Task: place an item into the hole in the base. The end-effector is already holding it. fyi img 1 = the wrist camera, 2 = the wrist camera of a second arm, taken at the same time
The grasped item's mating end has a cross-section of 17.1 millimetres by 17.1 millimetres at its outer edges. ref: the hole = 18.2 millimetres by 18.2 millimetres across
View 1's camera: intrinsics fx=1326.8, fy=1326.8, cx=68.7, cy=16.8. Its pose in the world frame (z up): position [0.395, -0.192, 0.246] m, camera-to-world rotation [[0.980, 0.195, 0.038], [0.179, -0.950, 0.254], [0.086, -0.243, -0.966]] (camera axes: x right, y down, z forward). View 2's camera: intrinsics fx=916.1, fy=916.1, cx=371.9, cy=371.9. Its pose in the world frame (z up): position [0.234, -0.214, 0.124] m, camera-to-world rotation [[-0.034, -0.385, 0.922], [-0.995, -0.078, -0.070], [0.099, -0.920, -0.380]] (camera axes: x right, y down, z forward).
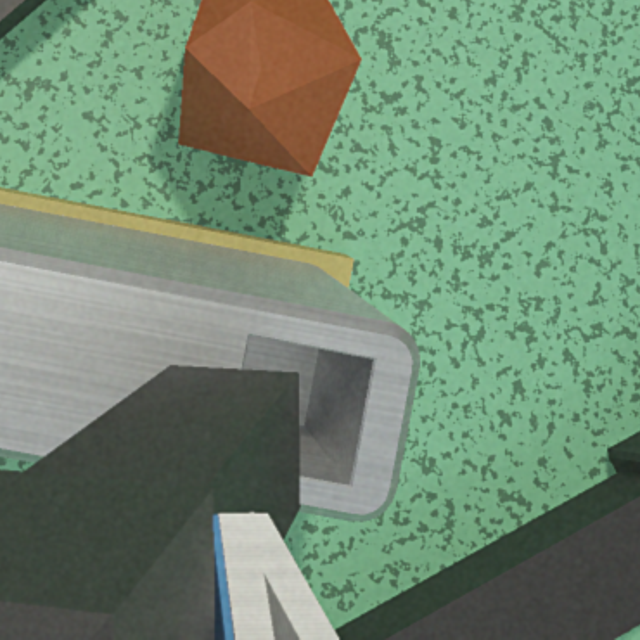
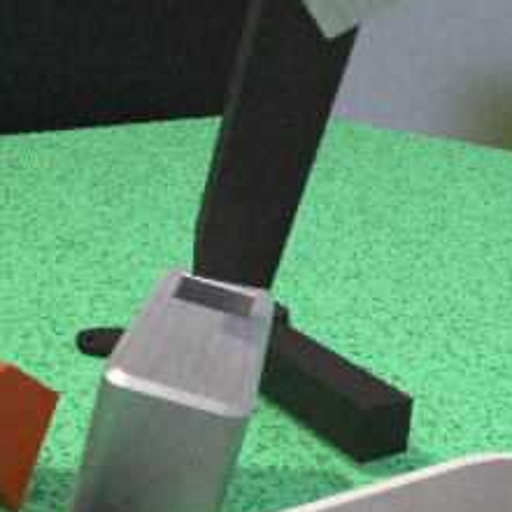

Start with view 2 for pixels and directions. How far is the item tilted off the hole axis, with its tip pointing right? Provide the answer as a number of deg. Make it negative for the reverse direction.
0

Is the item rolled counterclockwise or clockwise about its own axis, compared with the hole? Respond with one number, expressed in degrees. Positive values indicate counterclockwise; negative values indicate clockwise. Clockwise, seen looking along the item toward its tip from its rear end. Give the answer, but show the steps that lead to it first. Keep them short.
Across its tip, its midline runs from [193, 251] to [269, 266]
Matched to the hole, that would run from [194, 246] to [268, 270]
So it's rolled about 12° counterclockwise
So: 12

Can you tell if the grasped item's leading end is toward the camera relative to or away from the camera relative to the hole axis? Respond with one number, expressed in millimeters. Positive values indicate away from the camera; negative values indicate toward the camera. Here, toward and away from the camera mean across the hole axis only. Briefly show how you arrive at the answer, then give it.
View 2: tip at [231, 258], hole at [215, 295]
View 1: tip at [234, 435], hole at [300, 411]
Let g be the gap along the axis, d the offset away from view 2's camera, and s the offset to the right in view 2
s ≈ 1.2 mm
In view 2 it looks 8.9 mm out along the axis: 0.94 g + 0.33 d = 8.9
In view 1 it looks -8.7 mm across the axis (right is positive): 0.67 d - 0.74 s = -8.7
Solving: g = 13.6 mm, d = -11.7 mm
So: -11.7

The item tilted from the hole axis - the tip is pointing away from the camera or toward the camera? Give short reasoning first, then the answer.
If it were straight, the item would be seen about 73° from end-on
It's seen about 52° from end-on
Its rear end leans 73 - 52 = 21° toward the camera, so its tip points away from the camera
So: away

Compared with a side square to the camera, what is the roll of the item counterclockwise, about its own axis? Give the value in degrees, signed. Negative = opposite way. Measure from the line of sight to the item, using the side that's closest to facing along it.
10

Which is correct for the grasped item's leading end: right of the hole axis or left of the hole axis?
right
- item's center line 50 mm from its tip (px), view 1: [134, 550]
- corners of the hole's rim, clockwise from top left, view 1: [249, 336], [374, 359], [350, 486], [225, 462]
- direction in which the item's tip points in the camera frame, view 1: [0.31, 0.08, 0.95]
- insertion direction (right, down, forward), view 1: [-0.04, 0.02, 1.00]
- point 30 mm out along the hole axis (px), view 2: [249, 176]
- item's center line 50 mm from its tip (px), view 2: [291, 54]
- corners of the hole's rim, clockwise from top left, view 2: [184, 273], [255, 295], [248, 319], [172, 296]
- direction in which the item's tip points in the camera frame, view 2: [-0.32, 0.68, 0.66]
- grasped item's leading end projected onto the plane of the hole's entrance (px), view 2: [215, 313]
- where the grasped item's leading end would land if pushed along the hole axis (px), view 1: [218, 406]

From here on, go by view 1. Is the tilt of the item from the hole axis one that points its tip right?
yes

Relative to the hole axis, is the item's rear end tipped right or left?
left
